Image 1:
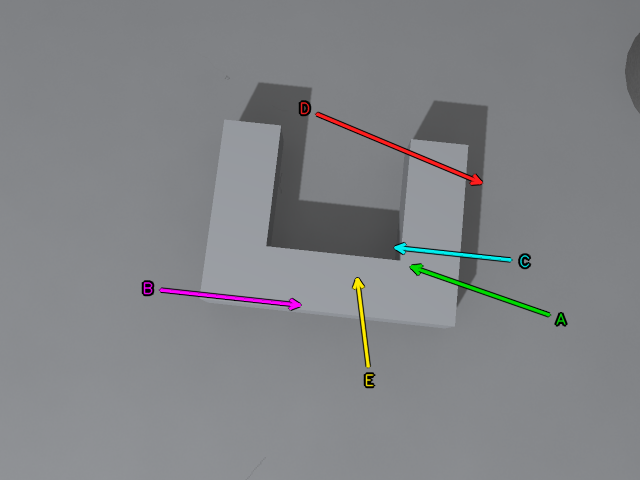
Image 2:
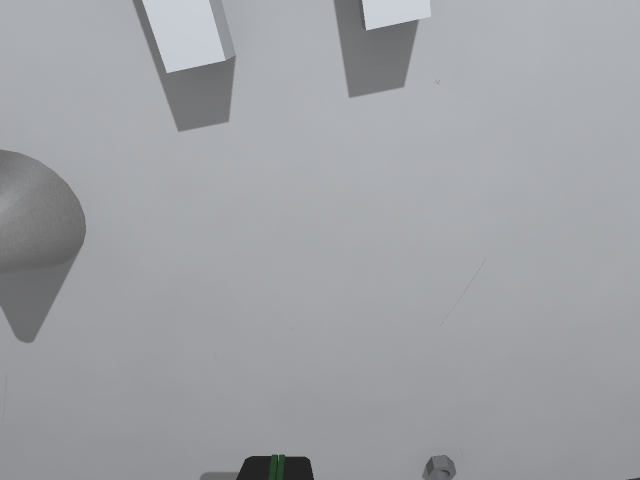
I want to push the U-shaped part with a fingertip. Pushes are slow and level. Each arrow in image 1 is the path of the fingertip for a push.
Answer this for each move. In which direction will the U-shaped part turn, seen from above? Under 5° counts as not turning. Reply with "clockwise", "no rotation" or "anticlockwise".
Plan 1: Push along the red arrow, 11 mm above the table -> clockwise
